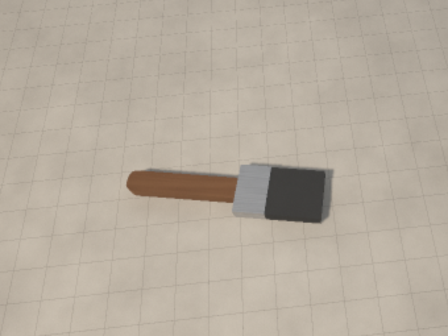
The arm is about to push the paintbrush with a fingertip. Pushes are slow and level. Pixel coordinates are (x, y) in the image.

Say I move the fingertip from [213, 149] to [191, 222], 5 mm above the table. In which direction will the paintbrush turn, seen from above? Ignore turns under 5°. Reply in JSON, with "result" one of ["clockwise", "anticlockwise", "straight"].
{"result": "anticlockwise"}

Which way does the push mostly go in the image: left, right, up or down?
down
